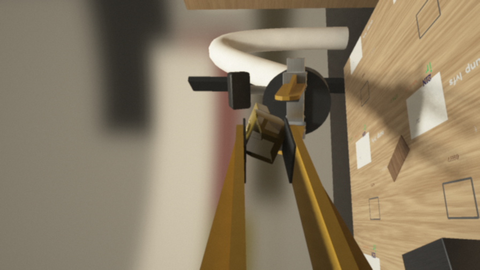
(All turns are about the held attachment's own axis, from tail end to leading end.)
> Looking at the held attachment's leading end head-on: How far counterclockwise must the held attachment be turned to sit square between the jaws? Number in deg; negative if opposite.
-22

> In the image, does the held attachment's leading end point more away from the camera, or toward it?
Away

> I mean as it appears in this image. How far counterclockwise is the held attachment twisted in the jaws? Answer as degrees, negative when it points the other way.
-22
